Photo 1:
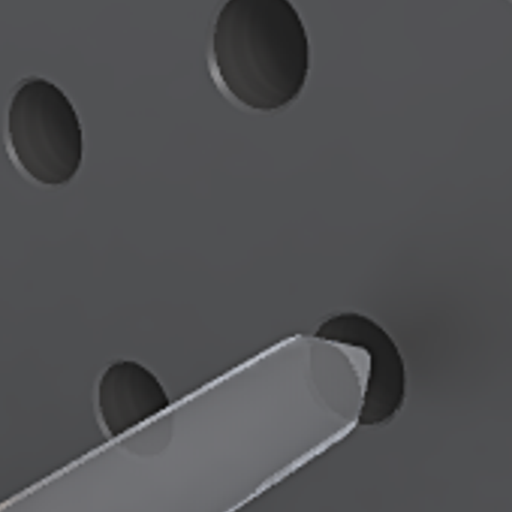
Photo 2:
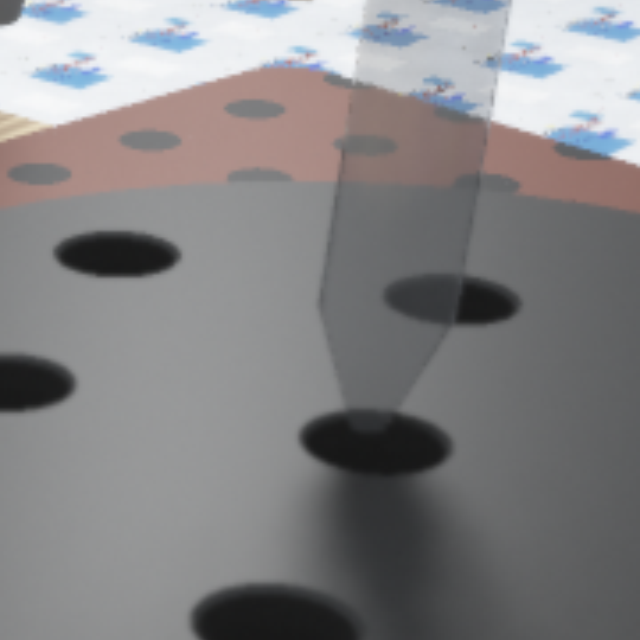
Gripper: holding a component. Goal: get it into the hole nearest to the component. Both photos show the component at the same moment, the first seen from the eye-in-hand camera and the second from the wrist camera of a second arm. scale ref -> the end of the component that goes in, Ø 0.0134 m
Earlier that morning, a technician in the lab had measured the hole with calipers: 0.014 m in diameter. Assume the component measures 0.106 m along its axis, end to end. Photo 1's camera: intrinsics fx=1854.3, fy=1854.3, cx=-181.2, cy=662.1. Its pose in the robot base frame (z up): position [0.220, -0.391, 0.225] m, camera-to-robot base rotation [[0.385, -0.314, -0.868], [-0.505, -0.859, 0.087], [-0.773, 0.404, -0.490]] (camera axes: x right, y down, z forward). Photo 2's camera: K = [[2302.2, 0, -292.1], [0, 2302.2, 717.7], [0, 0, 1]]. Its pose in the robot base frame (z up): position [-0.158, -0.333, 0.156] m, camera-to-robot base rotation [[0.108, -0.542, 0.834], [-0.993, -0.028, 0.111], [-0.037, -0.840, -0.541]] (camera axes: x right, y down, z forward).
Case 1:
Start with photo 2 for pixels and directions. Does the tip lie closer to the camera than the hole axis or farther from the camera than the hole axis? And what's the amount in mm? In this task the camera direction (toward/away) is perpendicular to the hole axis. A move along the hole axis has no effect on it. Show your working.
Photo 2: tip at (366, 428), hole at (375, 441)
Photo 1: tip at (358, 360), hole at (352, 372)
Let g be the gap along the axis, d the offset away from photo 2's camera, and s the offset to the right in photo 2
s ≈ -1.0 mm
In photo 2 it looks 1.3 mm out along the axis: 0.9 g + 0.43 d = 1.3
In photo 1 it looks -1.2 mm out along the axis: 0.68 g - 0.73 d + 0.05 s = -1.2
Solving: g = 0.5 mm, d = 2.0 mm
Final answer: farther, 2.0 mm
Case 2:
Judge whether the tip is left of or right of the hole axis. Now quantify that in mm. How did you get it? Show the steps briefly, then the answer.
Tip at (366, 428), hole at (375, 441)
Gap along the axis ≈ 0.5 mm
Pushed straight in, it lands at (366, 432)
Its miss has a component of 10.5 px left
Scale that way ≈ 10.14 px/mm
Offset = 10.5 / 10.14 = 1.0 mm
Final answer: left, 1.0 mm
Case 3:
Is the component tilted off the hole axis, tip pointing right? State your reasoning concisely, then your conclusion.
Tip at (366, 428)
30 mm back along its center line: (416, 130)
If it were straight, that would be at (403, 142)
The difference has a component of 11.1 px right
At about 10.77 px/mm, that's 11.1 / 10.77 = 1.0 mm
Its back end leans asin(1.0 / 30) = 2° that way, so its tip points left
Final answer: no
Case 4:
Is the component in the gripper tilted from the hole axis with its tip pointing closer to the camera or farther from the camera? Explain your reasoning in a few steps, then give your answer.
If it were straight, the component would be seen about 65° from end-on
It's seen about 75° from end-on
Its back end leans 75 - 65 = 10° farther from the camera, so its tip points closer to the camera
Final answer: closer
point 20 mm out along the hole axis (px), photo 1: (244, 428)
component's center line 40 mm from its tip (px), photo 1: (180, 471)
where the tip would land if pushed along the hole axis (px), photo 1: (360, 359)
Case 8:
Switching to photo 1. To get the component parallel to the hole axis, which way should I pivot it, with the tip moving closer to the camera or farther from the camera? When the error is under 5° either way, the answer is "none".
closer
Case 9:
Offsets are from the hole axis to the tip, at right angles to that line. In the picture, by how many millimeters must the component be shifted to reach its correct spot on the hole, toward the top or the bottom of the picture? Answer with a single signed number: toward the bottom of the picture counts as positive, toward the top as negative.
+0.9 mm
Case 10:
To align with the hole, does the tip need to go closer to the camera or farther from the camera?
farther
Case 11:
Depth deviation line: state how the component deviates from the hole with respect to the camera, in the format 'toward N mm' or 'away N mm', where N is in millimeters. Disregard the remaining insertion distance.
toward 2.0 mm
